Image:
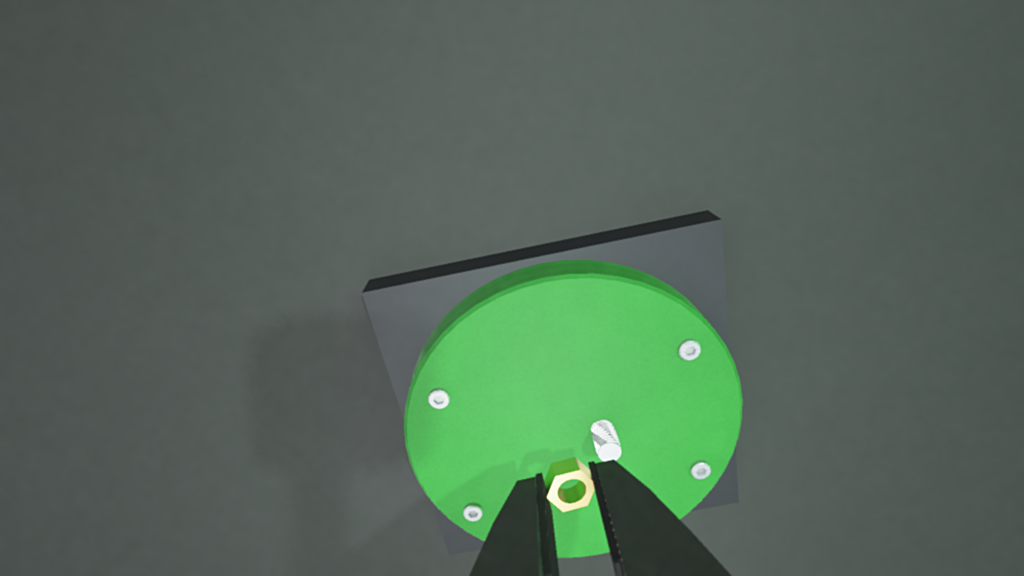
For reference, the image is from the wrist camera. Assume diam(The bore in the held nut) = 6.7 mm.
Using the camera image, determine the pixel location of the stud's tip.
[609, 452]

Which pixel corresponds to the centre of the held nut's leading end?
[566, 476]

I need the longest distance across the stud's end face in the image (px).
24

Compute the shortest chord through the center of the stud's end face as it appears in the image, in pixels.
19

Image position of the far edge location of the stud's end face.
[611, 462]

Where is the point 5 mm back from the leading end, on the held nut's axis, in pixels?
[571, 490]

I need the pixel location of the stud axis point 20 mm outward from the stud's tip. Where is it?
[629, 515]

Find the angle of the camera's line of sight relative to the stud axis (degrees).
40

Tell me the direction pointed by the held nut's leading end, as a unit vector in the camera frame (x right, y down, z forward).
[-0.13, -0.32, 0.94]

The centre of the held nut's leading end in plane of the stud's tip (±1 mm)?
no

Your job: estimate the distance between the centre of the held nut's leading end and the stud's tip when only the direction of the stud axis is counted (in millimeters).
8.2

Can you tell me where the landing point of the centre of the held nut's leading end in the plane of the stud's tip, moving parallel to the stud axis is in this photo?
[562, 452]

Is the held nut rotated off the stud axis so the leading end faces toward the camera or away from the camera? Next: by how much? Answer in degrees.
2° away

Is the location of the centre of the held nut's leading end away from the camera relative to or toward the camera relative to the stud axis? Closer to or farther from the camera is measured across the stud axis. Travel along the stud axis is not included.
toward

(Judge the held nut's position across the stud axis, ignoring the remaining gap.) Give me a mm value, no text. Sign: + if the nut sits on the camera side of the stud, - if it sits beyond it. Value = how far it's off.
3.2

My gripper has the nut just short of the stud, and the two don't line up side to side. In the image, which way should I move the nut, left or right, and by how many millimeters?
Right, 11.1 mm

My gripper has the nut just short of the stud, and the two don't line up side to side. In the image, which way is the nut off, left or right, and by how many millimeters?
Left, 11.1 mm

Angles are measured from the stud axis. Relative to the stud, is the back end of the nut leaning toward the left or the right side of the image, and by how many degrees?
Toward the right side, 6 degrees

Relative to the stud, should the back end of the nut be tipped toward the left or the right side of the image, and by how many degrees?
Toward the left side, 6 degrees
